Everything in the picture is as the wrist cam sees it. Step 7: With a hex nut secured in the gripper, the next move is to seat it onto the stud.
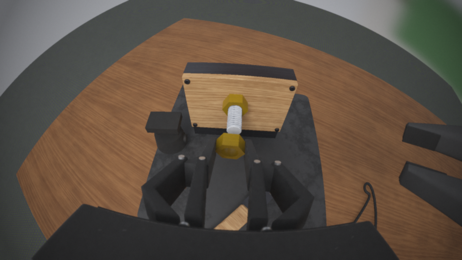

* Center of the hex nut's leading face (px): [231, 140]
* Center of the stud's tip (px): [234, 131]
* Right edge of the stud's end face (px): [241, 131]
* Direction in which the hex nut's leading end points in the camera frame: [0.09, -0.80, 0.59]
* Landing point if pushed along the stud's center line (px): [231, 131]
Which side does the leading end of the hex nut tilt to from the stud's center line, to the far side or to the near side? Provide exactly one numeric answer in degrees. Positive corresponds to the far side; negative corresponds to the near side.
+0.4
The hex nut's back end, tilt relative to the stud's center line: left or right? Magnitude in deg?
Left, 2.6 deg
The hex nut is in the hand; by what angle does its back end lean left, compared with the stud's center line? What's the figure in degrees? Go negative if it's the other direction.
+2.6
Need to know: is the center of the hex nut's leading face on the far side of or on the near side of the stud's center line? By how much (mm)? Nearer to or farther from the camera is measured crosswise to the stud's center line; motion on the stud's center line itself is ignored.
0 mm
